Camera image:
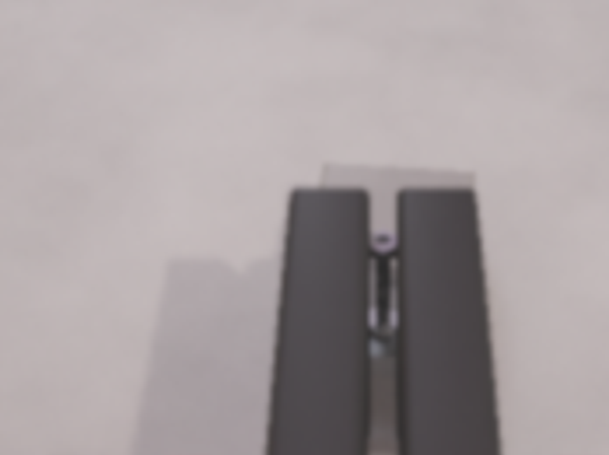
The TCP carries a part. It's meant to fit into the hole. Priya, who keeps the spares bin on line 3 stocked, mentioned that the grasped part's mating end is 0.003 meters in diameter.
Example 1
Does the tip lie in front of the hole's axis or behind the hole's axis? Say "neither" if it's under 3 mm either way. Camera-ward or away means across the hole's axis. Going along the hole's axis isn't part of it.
neither

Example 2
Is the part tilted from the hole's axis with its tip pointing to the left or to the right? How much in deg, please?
0 deg

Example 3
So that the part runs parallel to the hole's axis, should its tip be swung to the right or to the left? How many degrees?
0 deg
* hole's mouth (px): (382, 333)
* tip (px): (383, 330)
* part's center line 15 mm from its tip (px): (383, 271)
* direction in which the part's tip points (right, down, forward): [0.00, 0.69, 0.72]
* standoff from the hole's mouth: 0.2 mm
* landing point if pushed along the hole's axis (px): (383, 330)
